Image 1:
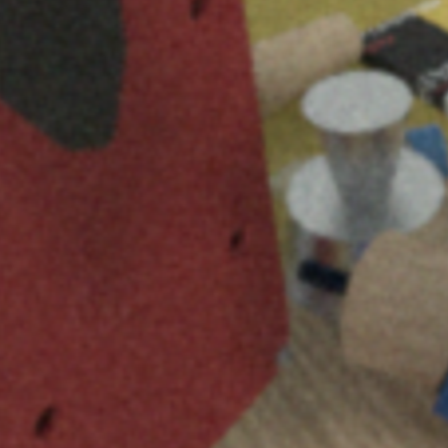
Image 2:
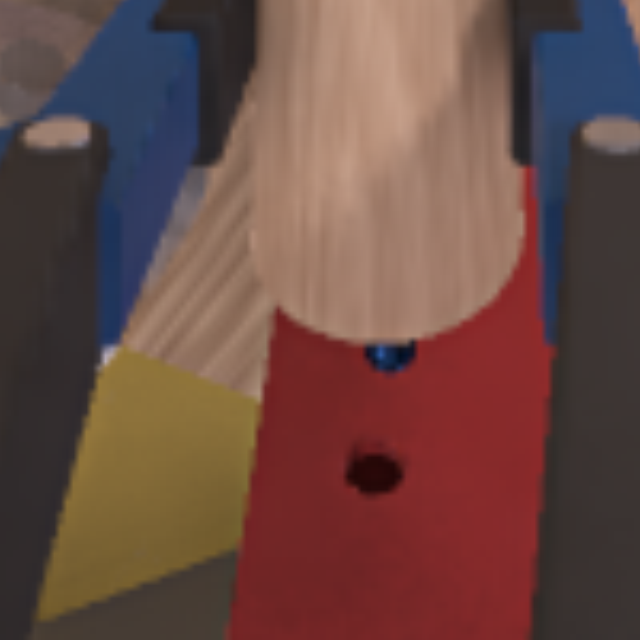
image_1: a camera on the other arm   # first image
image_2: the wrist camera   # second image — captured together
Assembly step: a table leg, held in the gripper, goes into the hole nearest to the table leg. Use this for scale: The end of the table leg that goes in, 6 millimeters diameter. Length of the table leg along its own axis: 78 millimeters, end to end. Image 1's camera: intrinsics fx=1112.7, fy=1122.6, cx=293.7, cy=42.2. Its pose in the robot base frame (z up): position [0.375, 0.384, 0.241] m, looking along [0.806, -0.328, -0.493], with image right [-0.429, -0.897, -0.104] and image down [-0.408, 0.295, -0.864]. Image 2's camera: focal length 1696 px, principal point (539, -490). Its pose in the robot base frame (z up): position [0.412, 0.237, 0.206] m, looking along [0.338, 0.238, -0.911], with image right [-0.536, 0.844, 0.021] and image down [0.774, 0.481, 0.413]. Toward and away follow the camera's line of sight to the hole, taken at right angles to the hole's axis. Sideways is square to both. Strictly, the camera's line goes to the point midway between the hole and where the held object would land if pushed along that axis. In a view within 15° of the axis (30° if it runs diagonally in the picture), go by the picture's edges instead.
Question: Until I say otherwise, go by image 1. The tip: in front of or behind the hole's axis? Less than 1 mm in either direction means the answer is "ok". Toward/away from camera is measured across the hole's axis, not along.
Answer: In front

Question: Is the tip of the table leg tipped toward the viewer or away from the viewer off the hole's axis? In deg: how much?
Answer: Toward, 2°

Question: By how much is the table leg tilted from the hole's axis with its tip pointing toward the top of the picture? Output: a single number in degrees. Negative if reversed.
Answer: -2
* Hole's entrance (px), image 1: (239, 241)
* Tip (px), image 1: (302, 269)
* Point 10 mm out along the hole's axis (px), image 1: (273, 254)
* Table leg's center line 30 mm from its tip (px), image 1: (420, 311)
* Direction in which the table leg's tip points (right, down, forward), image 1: [-0.83, -0.20, 0.52]
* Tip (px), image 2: (391, 352)
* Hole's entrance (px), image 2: (374, 465)
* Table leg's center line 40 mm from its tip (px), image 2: (384, 76)
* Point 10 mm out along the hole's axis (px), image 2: (376, 405)
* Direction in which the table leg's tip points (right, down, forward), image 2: [-0.02, 0.91, 0.41]
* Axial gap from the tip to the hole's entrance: 19.7 mm
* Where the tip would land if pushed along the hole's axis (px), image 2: (387, 471)
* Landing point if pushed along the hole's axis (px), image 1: (235, 242)
